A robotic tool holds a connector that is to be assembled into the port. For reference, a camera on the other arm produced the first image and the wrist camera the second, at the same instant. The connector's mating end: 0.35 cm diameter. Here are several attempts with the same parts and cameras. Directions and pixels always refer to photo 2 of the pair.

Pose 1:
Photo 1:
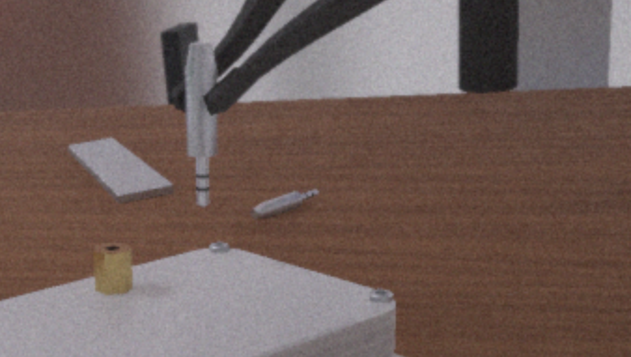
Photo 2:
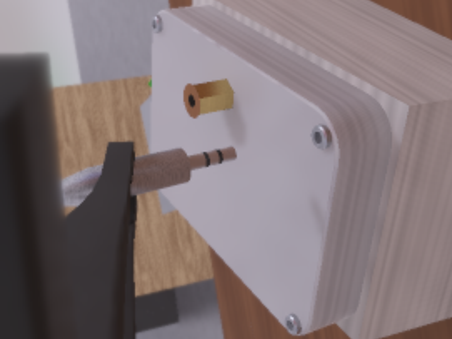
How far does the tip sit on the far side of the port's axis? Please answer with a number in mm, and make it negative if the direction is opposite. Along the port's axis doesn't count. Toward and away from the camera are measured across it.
-27.4
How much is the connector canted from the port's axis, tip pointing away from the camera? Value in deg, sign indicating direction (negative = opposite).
0
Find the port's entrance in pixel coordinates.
[191, 100]
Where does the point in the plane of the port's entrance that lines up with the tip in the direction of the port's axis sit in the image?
[254, 148]
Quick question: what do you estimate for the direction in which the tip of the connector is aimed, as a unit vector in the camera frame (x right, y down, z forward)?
[0.88, -0.21, 0.42]
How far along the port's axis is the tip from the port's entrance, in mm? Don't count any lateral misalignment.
5.7 mm

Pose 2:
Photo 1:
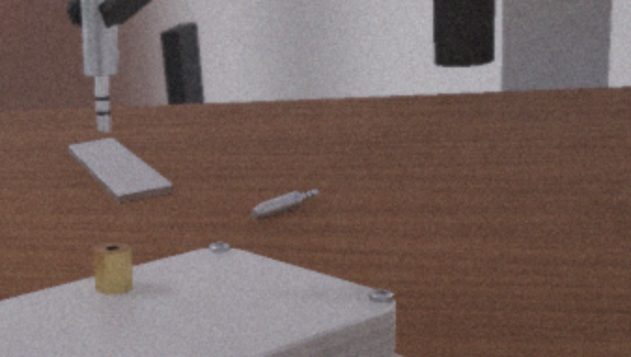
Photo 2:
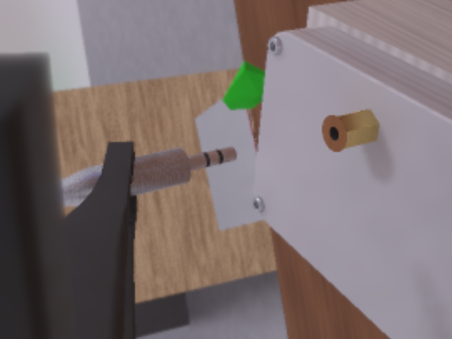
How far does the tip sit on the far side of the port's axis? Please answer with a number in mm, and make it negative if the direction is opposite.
-0.2
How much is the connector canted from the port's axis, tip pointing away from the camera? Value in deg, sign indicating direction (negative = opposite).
0
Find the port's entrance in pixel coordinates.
[334, 133]
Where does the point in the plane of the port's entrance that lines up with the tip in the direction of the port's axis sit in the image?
[333, 129]
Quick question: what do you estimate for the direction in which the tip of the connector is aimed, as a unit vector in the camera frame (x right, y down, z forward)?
[0.89, -0.20, 0.41]
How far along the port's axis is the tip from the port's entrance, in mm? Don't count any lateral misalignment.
29.6 mm

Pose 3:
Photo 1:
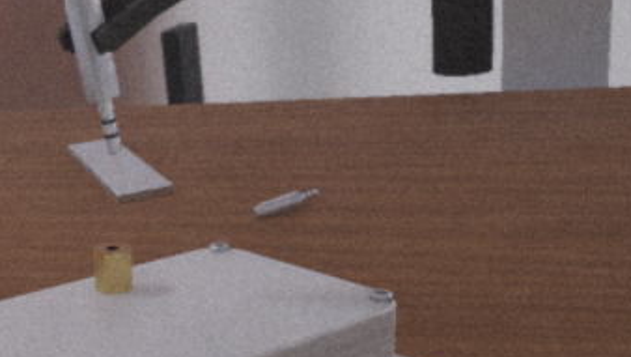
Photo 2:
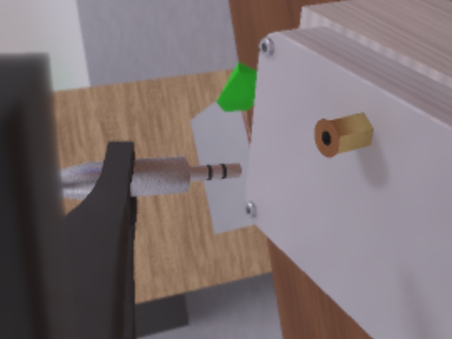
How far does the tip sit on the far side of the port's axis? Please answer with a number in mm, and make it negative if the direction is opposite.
1.8
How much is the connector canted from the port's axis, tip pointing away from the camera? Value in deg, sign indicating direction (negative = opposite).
-5
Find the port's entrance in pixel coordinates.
[326, 138]
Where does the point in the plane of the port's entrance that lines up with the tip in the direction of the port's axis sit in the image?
[324, 149]
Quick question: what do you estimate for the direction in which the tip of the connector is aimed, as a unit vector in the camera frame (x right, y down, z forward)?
[0.94, -0.06, 0.32]
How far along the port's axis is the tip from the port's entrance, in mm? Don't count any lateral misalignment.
24.6 mm

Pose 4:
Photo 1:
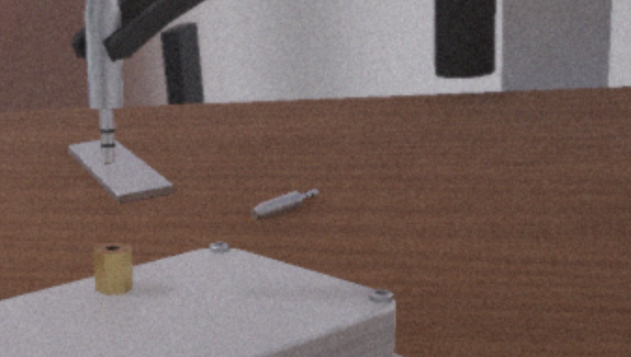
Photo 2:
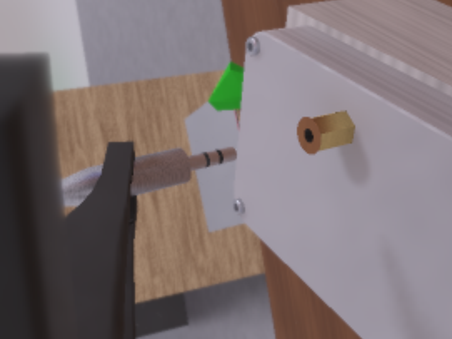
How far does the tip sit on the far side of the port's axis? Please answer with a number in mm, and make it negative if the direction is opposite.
0.0
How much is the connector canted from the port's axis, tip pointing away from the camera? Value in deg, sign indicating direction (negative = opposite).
0
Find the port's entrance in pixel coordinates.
[308, 135]
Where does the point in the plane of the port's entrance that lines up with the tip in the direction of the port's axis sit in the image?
[308, 135]
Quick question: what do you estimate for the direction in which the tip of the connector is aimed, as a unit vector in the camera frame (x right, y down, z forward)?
[0.89, -0.20, 0.41]
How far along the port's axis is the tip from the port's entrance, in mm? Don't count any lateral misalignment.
21.8 mm
